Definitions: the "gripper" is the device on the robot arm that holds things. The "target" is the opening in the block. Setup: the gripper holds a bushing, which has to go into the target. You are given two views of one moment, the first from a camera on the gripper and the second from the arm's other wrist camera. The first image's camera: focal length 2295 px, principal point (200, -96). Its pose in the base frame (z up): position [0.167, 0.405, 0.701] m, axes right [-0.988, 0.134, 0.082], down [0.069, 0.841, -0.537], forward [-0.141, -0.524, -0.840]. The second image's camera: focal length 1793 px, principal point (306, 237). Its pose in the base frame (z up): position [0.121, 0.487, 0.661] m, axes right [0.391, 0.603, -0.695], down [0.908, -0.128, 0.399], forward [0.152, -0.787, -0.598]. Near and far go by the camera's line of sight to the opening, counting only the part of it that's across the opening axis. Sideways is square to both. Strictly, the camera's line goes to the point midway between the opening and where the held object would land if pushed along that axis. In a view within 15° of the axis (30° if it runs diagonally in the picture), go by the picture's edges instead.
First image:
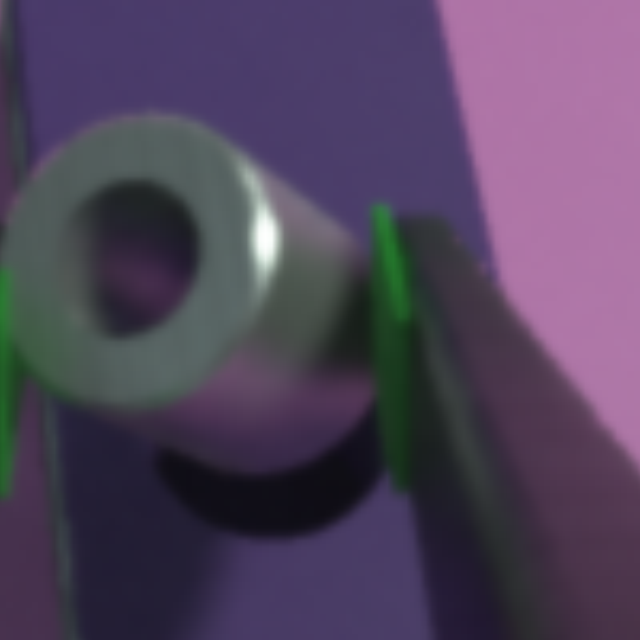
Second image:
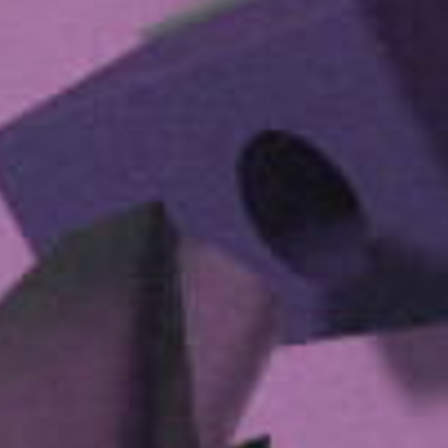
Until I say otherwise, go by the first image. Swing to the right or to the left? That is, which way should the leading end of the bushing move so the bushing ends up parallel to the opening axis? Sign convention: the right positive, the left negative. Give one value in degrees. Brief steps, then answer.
Leading end at (261, 335)
10 mm back along its center line: (194, 296)
If it were straight, that would be at (265, 268)
The difference has a component of 68.7 px to the left
At about 18.16 px/mm, that's 68.7 / 18.16 = 3.8 mm
Its back end leans asin(3.8 / 10) = 22° that way, so its leading end points to the right
=> -22

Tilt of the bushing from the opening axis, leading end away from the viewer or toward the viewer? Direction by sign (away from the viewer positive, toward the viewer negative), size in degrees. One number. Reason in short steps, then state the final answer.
Leading end at (261, 335)
10 mm back along its center line: (194, 296)
If it were straight, that would be at (265, 268)
The difference has a component of 27.1 px toward the viewer
At about 16.99 px/mm, that's 27.1 / 16.99 = 1.6 mm
Its back end leans asin(1.6 / 10) = 9° that way, so its leading end points away from the viewer
=> 9
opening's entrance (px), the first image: (270, 414)
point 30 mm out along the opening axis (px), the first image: (284, 221)
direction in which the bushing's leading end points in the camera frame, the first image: [0.39, 0.37, 0.84]
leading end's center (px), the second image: (201, 292)
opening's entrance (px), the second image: (301, 209)
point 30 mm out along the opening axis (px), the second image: (62, 379)
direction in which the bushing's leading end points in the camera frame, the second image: [0.37, -0.77, 0.51]
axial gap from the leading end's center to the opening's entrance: 13.9 mm
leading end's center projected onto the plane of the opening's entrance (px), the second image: (305, 218)
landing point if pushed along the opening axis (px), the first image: (256, 416)
